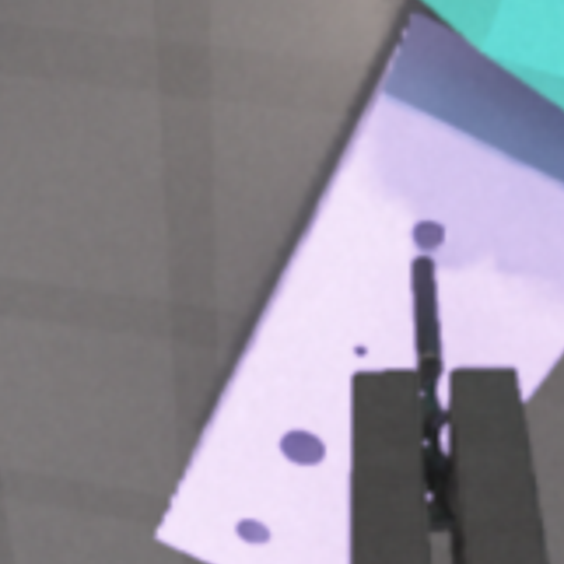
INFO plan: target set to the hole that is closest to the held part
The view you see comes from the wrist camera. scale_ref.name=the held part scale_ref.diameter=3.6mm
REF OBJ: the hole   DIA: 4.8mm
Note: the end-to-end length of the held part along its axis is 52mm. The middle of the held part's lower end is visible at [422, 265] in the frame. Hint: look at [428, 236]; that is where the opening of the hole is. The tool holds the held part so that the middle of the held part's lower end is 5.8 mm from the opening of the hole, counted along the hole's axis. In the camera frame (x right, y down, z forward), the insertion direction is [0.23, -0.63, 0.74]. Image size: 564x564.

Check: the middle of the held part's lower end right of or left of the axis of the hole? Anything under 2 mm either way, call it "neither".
neither
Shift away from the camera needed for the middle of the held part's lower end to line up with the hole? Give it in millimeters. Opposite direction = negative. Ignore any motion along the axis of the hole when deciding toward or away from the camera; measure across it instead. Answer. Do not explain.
-1.2
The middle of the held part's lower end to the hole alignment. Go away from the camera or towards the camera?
Towards
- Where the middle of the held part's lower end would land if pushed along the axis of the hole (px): [428, 243]
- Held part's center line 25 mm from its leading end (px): [430, 374]
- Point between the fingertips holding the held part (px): [433, 432]
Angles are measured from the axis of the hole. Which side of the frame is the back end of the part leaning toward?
Right
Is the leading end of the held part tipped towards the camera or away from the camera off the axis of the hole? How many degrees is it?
1.9 deg away
